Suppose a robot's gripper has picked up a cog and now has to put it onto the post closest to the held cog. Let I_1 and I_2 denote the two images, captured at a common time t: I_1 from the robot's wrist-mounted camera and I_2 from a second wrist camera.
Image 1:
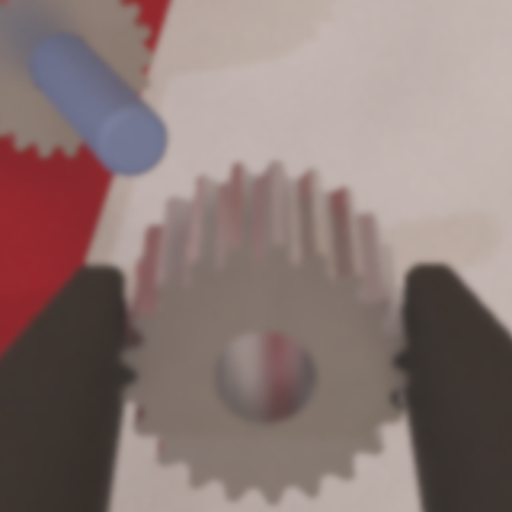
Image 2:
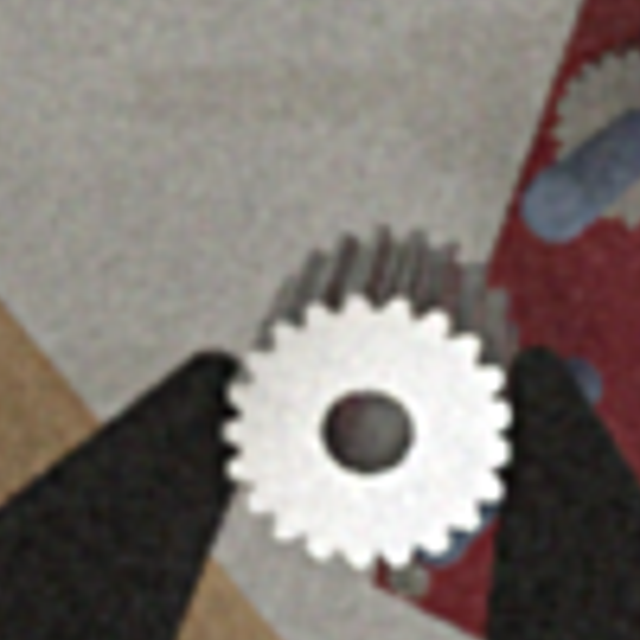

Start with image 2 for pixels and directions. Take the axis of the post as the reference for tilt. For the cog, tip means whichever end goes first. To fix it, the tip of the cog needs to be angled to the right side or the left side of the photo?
It needs to be angled to the right side.
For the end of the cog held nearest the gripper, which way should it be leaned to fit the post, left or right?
left
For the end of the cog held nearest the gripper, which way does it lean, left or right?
right
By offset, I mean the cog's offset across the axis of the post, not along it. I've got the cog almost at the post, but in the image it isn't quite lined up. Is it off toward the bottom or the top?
bottom
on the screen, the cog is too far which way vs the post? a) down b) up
a
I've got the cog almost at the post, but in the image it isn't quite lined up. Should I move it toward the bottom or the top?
top
